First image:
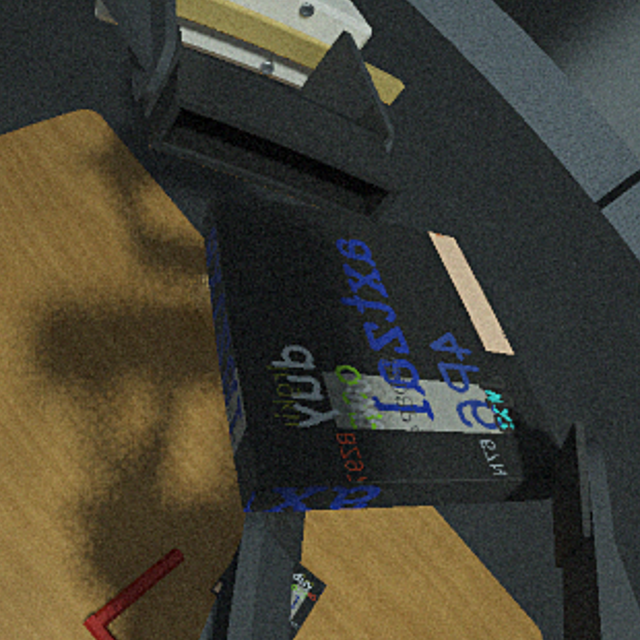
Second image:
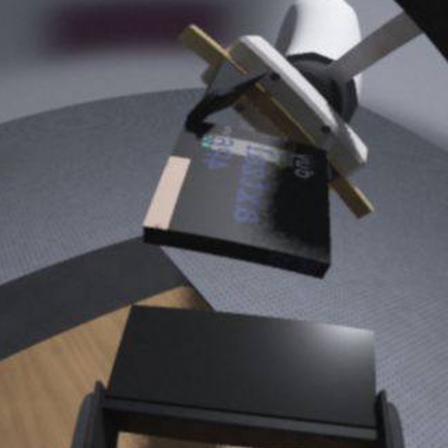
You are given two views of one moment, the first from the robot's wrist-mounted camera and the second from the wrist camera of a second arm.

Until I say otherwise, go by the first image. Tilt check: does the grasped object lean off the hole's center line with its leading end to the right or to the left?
Left
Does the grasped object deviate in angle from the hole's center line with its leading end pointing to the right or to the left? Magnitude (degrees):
2° left
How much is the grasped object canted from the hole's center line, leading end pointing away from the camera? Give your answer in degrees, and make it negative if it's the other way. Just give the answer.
1
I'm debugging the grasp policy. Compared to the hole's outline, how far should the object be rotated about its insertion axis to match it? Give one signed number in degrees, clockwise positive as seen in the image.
11°
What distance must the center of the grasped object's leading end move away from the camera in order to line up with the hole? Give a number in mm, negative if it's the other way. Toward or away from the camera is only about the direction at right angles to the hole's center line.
-1.4
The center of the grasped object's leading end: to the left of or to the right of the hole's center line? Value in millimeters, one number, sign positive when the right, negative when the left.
7.1
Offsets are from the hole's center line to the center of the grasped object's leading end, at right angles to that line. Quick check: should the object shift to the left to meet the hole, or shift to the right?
It should shift to the left.
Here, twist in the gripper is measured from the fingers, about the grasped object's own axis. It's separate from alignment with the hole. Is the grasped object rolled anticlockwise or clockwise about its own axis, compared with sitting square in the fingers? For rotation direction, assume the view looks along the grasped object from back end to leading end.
Clockwise
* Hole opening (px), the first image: x=283, y=167
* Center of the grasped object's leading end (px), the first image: x=336, y=226
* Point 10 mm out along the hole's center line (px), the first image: x=289, y=194
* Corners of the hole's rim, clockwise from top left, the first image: x=181, y=110, x=389, y=194, x=369, y=218, x=164, y=143
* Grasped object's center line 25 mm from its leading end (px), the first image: x=369, y=321
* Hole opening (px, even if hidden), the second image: x=251, y=329
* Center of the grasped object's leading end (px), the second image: x=236, y=251
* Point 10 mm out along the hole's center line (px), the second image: x=255, y=297
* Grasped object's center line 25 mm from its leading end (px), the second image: x=246, y=192
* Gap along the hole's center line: 21.7 mm
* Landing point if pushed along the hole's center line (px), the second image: x=224, y=317
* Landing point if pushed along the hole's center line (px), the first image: x=318, y=163
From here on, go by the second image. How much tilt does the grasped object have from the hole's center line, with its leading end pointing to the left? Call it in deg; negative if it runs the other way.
-1
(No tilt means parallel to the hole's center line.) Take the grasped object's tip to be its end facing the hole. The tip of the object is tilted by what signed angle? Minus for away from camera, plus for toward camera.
-2°
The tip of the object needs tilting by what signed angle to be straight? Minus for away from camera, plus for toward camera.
+2°
